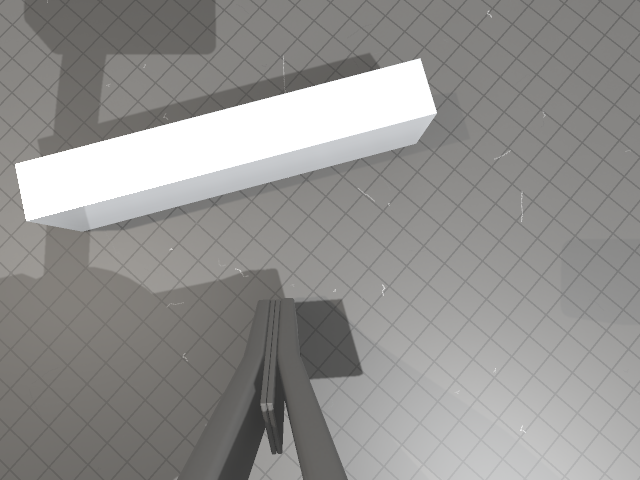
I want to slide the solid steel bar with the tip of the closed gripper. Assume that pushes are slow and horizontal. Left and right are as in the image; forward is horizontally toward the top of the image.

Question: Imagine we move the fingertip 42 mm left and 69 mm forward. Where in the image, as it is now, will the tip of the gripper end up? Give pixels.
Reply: [170, 135]

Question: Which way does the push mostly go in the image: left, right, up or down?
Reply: up

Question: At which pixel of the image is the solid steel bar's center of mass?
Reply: [236, 152]

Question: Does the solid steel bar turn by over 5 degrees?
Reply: Yes.

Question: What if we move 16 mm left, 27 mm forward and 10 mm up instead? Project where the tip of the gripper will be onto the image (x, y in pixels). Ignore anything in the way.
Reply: [229, 247]
